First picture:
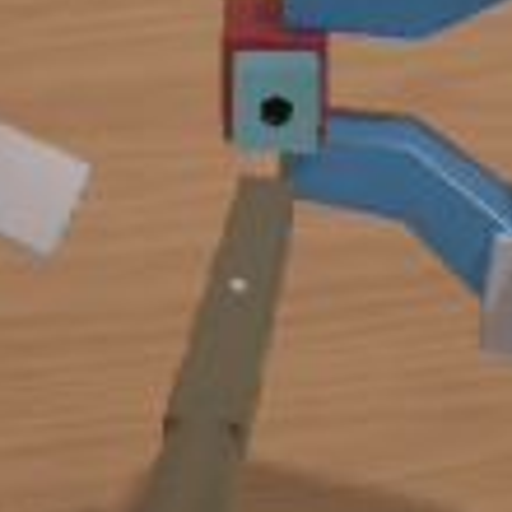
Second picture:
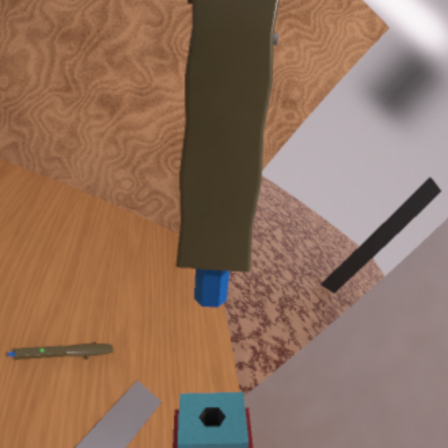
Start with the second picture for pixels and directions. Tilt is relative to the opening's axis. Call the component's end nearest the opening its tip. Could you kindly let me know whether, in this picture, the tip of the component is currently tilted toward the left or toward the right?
The tip is tilted toward the left.
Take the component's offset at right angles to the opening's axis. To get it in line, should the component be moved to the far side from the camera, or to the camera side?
To the camera side, 1.1 mm.
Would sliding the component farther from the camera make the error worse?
Yes
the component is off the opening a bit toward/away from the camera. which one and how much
away, 1.1 mm
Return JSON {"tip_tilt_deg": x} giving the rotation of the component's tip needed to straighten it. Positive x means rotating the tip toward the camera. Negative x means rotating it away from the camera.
{"tip_tilt_deg": -6}
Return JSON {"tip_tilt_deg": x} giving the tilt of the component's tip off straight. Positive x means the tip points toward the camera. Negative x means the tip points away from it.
{"tip_tilt_deg": 6}
